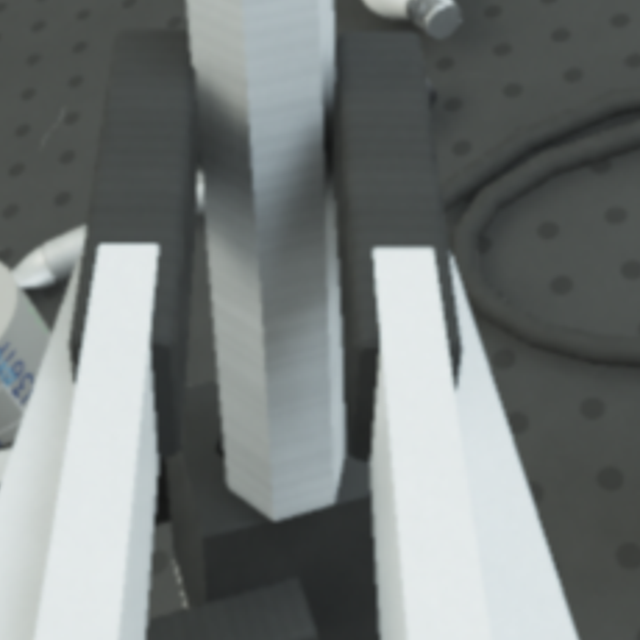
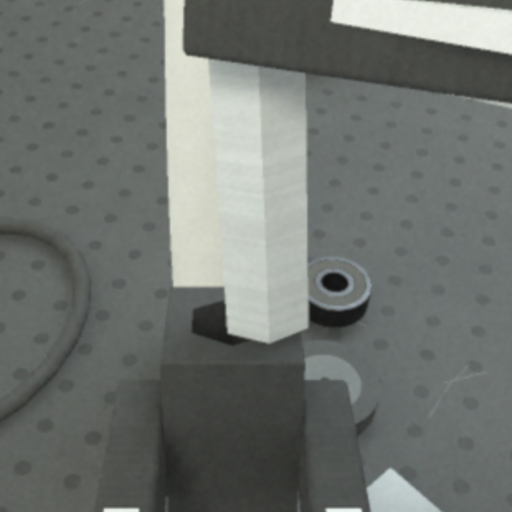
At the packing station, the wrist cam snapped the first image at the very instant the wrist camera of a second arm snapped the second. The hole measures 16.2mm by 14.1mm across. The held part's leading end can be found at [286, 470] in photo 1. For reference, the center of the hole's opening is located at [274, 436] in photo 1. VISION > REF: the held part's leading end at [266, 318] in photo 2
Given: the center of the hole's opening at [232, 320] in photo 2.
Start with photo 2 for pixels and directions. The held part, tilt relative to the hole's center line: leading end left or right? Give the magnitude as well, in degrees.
3° right
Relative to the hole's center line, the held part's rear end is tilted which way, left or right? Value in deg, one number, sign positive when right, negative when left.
-3
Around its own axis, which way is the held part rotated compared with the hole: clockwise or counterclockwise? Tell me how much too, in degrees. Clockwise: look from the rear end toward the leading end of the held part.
2° counterclockwise
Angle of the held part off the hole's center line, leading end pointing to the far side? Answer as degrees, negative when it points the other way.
+1
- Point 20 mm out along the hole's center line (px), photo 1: [273, 327]
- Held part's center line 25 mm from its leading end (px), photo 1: [278, 322]
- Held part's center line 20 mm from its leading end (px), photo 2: [262, 211]
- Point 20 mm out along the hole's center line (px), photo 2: [232, 213]
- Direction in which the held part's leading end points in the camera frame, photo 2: [0.06, 0.85, 0.53]
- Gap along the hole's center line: 0.6 mm
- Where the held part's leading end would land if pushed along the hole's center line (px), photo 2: [266, 321]
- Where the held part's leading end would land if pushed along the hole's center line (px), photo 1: [286, 473]
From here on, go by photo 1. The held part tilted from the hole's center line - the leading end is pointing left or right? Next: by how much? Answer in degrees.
2° right
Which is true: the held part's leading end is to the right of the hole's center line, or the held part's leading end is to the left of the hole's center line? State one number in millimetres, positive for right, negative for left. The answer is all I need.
+1.4
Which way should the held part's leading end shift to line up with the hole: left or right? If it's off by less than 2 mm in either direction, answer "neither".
neither
